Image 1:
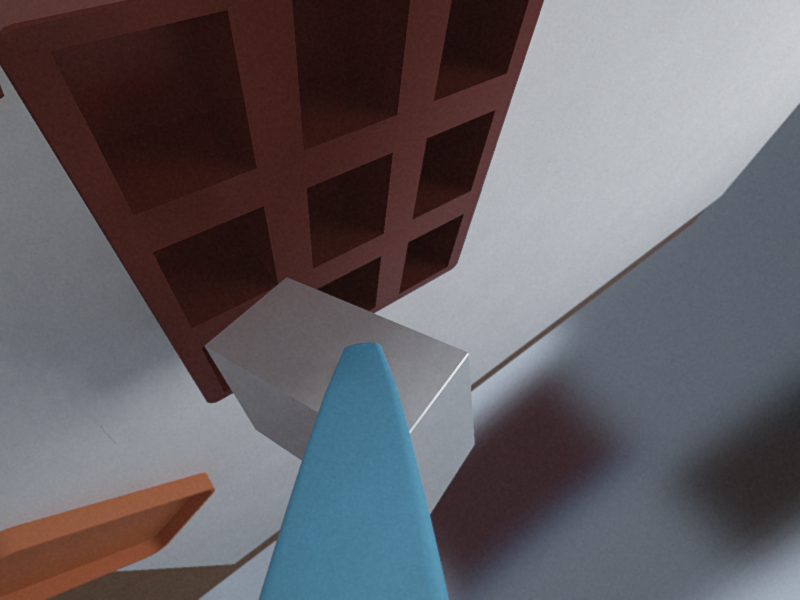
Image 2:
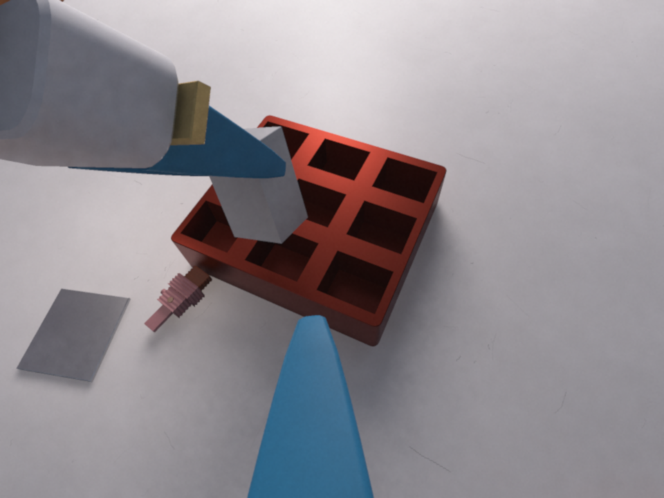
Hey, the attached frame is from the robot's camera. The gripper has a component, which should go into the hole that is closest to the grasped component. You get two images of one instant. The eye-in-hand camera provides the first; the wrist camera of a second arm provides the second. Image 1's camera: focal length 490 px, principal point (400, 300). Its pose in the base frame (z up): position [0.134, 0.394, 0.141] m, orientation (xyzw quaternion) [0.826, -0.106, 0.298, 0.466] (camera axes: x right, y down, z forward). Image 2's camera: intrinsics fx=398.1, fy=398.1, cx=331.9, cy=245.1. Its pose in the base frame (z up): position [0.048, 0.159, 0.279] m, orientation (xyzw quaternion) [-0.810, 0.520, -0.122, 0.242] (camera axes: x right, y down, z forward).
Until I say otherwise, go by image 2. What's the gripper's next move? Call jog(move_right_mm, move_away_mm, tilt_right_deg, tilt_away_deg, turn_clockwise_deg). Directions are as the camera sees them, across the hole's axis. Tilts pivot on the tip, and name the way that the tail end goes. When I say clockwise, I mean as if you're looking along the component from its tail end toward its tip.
jog(1.7, 1.9, 1, -27, -1)
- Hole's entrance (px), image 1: (225, 271)
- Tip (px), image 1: (269, 355)
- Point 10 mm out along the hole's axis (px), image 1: (239, 293)
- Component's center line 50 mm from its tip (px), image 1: (411, 432)
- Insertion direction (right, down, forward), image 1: [-0.59, -0.71, 0.39]
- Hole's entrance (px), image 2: (281, 251)
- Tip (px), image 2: (271, 227)
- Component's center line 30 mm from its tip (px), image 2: (256, 184)
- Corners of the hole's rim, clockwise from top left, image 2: (268, 224), (318, 243), (296, 281), (244, 260)
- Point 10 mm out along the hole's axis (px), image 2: (279, 244)
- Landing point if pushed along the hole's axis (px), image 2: (280, 254)
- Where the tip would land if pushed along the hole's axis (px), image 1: (217, 275)

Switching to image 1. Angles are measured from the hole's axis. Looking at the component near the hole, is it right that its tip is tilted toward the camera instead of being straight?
No

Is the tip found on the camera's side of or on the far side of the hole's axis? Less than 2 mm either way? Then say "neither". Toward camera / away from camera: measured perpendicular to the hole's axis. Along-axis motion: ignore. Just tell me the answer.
neither

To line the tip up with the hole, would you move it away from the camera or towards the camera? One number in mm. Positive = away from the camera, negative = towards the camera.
0

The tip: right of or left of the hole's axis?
Left
